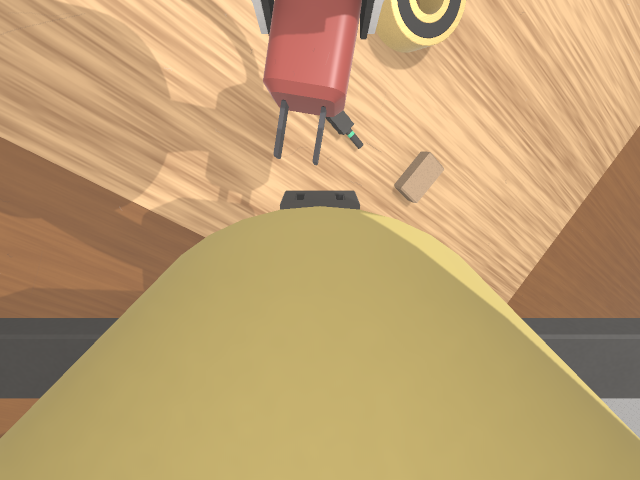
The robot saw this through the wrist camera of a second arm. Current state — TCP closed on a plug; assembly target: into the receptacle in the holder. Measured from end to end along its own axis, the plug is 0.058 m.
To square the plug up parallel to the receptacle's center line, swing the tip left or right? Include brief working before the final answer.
Tip at (296, 161)
30 mm back along its center line: (311, 66)
If it were straight, that would be at (293, 57)
The difference has a component of 17.3 px right
At about 3.27 px/mm, that's 17.3 / 3.27 = 5.3 mm
Its rear end leans asin(5.3 / 30) = 10° that way, so its tip points left
Final answer: right

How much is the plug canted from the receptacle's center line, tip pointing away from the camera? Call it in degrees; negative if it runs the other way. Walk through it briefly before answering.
If it were straight, the plug would be seen about 81° from end-on
It's seen about 96° from end-on
Its rear end leans 96 - 81 = 15° farther from the camera, so its tip points closer to the camera
Final answer: -15

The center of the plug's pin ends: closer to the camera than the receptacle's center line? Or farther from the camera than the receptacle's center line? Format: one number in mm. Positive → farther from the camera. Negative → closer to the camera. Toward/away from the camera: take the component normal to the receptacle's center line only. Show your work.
Tip at (296, 161), receptacle at (320, 196)
Gap along the axis ≈ 10.0 mm
Pushed straight in, it lands at (296, 190)
Its miss has a component of 6.0 px farther from the camera
Scale that way ≈ 0.77 px/mm
Offset = 6.0 / 0.77 = 7.8 mm
Final answer: 7.8

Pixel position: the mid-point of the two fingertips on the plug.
(317, 26)

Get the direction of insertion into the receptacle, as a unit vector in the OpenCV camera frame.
[0.00, 0.92, 0.38]

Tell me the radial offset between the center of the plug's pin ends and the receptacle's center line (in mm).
10.9
